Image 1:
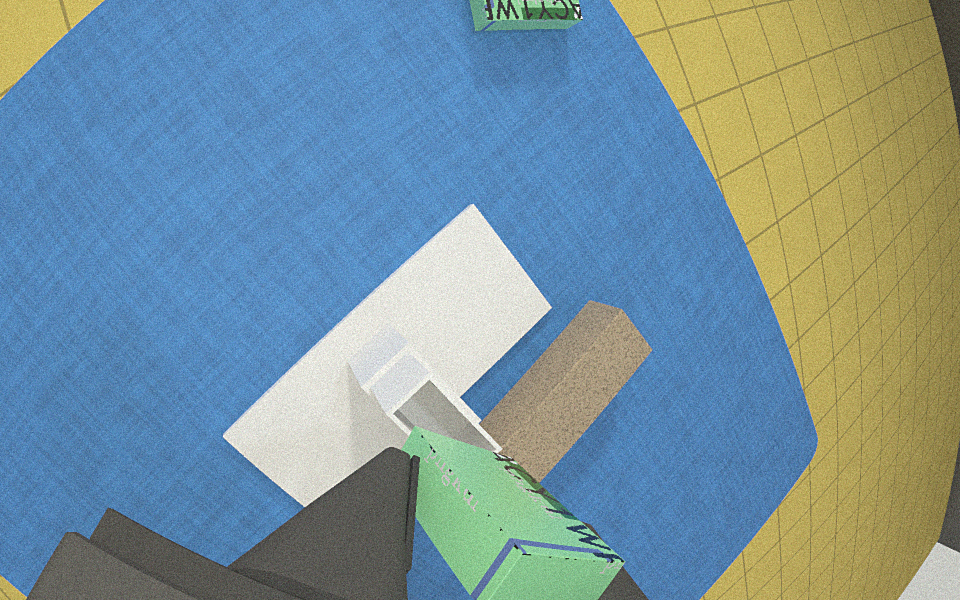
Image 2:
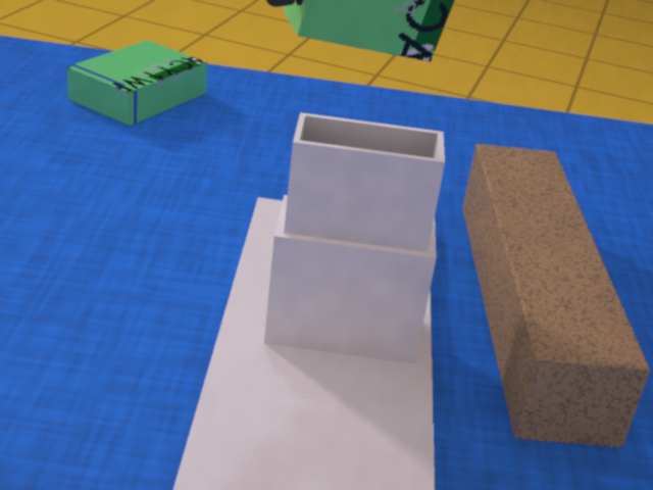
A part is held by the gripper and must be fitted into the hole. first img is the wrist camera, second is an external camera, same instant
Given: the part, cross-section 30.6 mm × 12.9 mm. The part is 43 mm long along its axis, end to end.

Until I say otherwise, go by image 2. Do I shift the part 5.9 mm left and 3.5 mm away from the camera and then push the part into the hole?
No. That move goes the wrong way. Swing the part's rear end 11 deg left, pivoting on its leading end. Turn it 20 deg clockwise, as seen from its rear end. Shift the part 5.9 mm right and 3.5 mm away from the camera. Then push it straight in.

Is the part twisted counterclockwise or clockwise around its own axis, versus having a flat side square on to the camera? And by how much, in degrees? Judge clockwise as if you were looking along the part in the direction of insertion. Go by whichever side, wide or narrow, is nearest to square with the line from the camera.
Counterclockwise, 24 deg

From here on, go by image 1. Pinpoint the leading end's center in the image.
(453, 465)

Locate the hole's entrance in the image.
(447, 432)

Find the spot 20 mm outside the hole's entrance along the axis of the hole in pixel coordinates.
(472, 462)

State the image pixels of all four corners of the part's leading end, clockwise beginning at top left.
(414, 425), (512, 457), (486, 498), (387, 473)

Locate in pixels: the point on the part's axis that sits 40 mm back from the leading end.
(552, 576)

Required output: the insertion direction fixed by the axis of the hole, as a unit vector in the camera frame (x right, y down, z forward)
[-0.37, -0.15, 0.92]

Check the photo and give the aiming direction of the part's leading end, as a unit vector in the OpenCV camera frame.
[-0.48, -0.28, 0.83]

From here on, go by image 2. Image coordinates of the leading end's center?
(356, 36)

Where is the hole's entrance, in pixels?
(370, 136)

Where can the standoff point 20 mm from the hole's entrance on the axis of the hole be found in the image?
(382, 53)

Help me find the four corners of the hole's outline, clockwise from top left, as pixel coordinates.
(305, 115), (437, 133), (438, 158), (299, 140)

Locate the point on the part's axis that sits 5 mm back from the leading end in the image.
(364, 15)

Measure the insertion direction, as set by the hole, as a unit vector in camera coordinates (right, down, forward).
[-0.11, 0.85, 0.52]

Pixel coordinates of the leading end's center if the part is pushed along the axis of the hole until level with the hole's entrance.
(343, 139)

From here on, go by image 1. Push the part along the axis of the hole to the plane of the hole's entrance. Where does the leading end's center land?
(424, 427)

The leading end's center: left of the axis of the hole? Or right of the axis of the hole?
Left
